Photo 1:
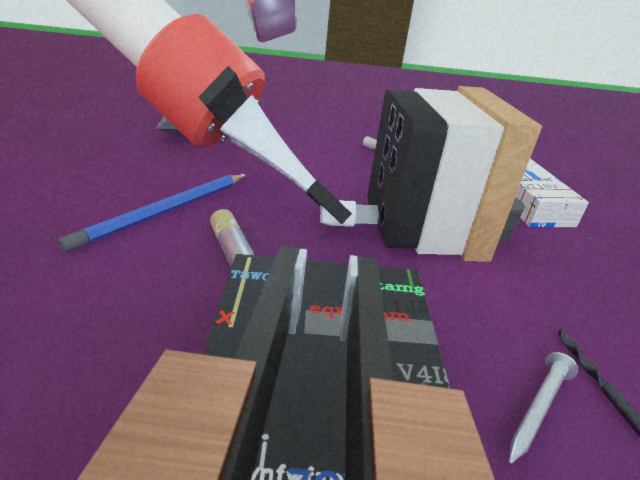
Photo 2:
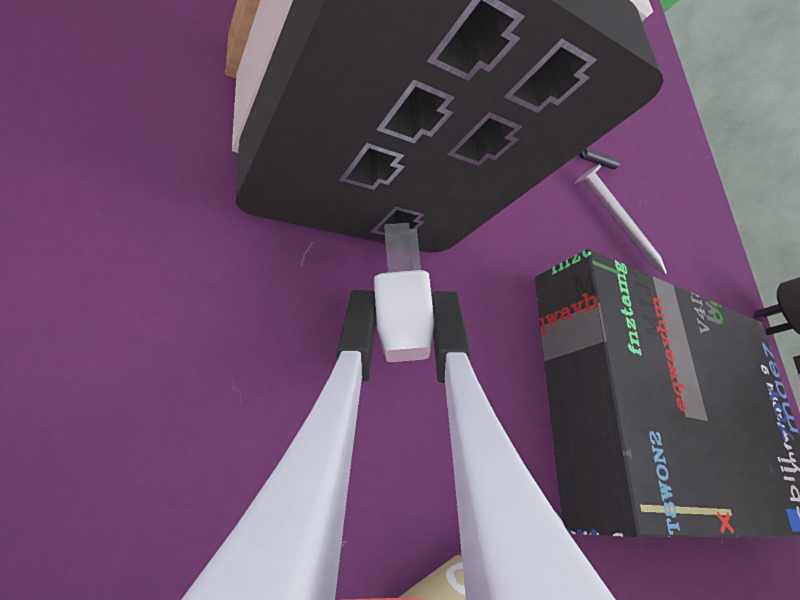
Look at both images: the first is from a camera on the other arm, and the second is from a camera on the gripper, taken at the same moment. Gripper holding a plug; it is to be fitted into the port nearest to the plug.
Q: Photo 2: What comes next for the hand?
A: Twist the plug 31.6° clockwise, as seen from its rear end. Then guide it straight in.
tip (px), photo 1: (376, 214)
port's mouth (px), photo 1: (382, 214)
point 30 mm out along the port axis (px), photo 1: (334, 213)
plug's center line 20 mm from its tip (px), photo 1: (345, 213)
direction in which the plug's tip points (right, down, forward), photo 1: [0.99, 0.02, 0.13]
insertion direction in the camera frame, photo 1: [0.99, 0.03, 0.13]
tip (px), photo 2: (396, 233)
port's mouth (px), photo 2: (396, 223)
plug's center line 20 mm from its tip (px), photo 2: (402, 300)
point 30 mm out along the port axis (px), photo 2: (405, 323)
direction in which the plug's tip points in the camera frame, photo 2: [-0.08, -0.93, 0.36]
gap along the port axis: 3 mm
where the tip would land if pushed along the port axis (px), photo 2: (396, 223)
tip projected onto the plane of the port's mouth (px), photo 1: (381, 214)
